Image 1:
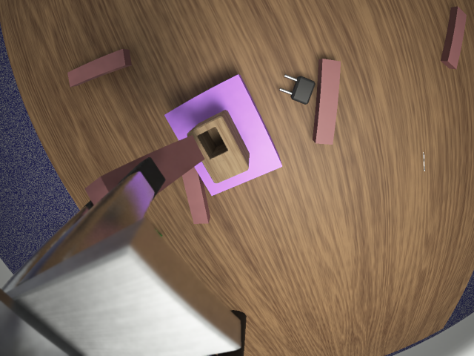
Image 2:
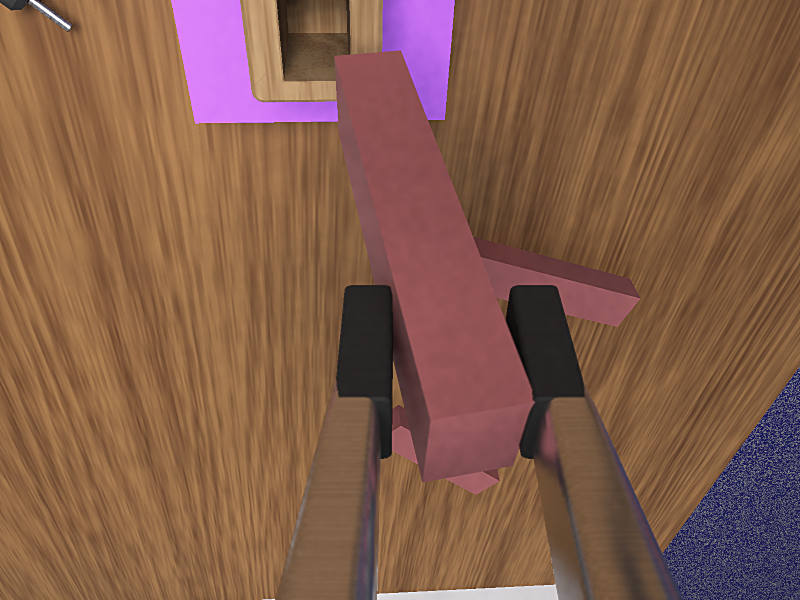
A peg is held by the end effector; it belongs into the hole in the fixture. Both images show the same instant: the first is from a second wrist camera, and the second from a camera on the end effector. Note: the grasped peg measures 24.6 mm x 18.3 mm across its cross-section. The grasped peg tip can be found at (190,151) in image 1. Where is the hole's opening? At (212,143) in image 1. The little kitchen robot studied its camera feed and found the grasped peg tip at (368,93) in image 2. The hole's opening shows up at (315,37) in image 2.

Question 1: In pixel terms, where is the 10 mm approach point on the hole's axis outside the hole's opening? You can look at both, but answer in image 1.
(210,146)
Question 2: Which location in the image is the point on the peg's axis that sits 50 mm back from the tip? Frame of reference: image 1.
(162,167)
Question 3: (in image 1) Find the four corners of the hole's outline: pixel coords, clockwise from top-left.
(196,136), (215,126), (228,150), (210,159)
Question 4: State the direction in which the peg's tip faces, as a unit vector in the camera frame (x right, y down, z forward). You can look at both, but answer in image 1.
[0.25, -0.35, 0.90]
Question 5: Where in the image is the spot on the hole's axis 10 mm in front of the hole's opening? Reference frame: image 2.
(315,50)
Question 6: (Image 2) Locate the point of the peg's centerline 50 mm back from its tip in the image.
(404,212)
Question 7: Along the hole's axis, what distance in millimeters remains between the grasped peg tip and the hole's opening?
24 mm
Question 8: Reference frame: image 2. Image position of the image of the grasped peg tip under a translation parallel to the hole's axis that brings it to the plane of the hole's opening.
(364,59)
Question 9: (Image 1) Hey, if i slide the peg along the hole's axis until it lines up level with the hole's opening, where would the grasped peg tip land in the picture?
(196,143)
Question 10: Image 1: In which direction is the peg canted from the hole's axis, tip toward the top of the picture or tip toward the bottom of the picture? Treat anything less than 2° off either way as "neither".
Down
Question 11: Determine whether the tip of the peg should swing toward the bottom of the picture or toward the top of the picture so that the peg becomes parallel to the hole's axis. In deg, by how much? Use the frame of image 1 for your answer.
Up, 4°
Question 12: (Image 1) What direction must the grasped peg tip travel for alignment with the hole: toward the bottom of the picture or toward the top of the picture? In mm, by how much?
Up, 1 mm
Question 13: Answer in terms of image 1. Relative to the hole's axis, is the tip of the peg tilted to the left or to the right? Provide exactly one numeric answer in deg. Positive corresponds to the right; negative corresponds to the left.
+10
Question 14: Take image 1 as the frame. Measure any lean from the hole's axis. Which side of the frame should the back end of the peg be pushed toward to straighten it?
Right
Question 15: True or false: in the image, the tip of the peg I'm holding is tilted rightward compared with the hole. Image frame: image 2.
False
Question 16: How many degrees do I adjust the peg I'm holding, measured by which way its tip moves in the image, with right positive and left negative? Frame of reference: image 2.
7°
